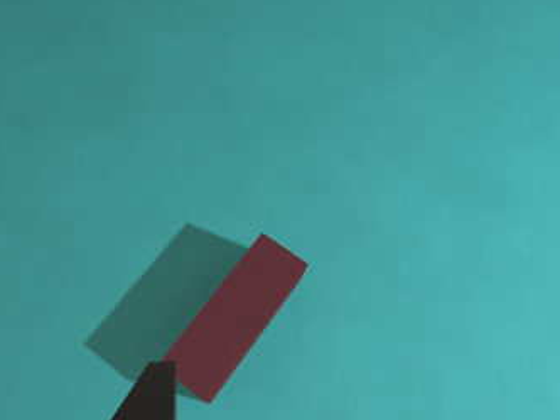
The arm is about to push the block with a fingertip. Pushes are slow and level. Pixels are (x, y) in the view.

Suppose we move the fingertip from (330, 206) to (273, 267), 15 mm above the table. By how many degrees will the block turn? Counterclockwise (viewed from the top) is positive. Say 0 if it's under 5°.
0
